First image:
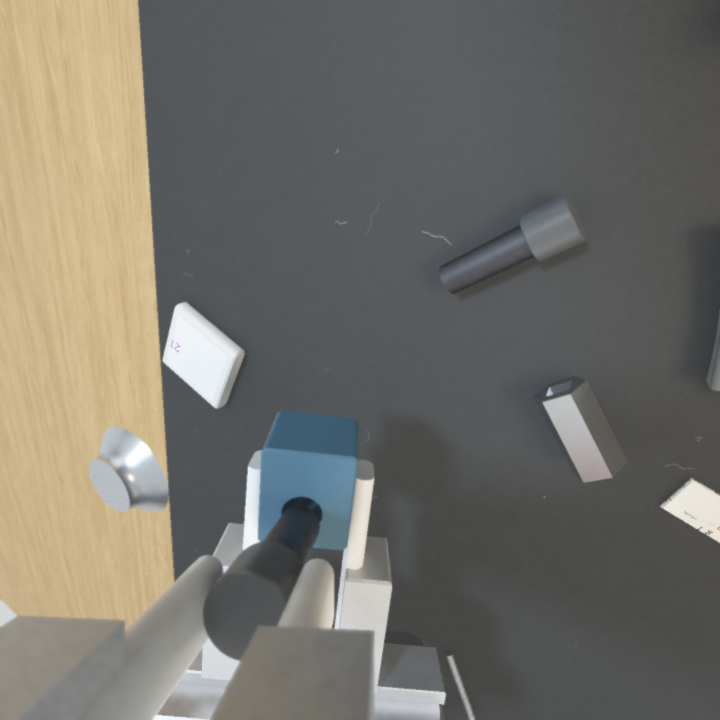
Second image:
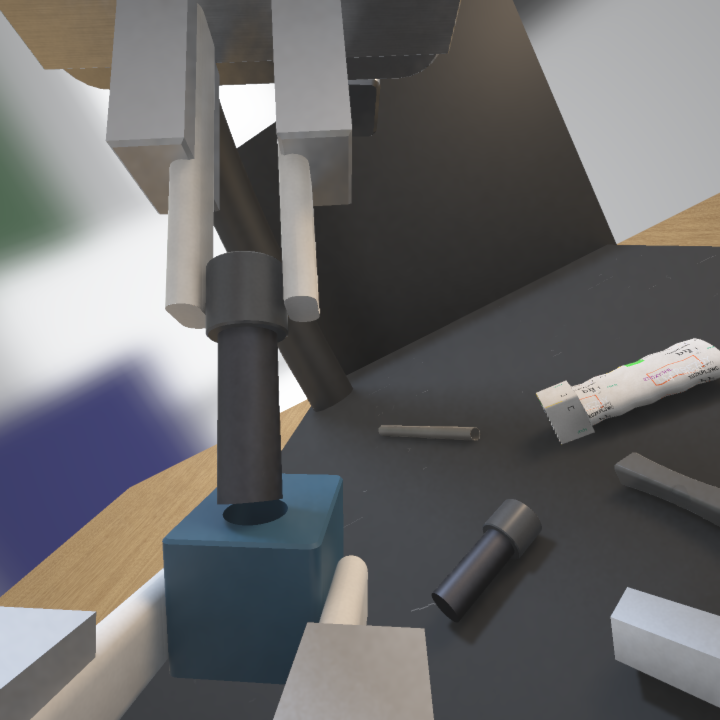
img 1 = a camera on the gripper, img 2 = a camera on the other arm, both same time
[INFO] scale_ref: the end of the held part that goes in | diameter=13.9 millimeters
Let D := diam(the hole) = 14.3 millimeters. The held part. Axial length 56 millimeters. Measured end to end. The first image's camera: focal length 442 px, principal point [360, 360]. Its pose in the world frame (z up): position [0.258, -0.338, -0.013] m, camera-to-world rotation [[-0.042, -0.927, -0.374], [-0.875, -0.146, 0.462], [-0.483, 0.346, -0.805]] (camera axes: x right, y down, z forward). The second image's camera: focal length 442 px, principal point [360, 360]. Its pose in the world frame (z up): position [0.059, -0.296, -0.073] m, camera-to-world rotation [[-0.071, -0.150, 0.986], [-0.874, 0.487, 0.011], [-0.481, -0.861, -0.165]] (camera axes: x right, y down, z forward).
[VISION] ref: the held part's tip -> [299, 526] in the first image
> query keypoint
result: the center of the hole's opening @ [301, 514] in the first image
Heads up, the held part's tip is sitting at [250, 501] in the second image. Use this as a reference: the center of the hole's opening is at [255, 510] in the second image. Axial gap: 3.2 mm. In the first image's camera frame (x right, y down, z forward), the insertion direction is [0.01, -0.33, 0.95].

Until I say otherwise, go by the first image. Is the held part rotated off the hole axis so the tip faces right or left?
Right
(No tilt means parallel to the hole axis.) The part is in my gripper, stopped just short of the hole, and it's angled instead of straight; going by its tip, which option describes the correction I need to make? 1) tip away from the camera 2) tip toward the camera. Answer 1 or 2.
2
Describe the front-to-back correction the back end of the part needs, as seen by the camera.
Leaning away from the camera
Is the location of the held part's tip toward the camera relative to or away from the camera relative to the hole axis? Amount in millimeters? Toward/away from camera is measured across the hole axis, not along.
Away, 2.5 mm
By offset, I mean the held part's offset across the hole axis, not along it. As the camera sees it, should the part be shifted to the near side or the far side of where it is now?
the near side
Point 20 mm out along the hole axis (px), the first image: [293, 557]
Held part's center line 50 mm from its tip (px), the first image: [253, 603]
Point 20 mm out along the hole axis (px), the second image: [253, 423]
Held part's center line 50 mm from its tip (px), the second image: [247, 289]
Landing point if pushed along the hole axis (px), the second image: [251, 515]
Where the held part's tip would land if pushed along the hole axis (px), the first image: [300, 520]
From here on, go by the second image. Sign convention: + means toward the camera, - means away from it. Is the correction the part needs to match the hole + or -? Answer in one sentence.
The correction is -.
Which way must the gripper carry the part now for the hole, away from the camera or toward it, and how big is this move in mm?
Away from the camera, 2.3 mm.
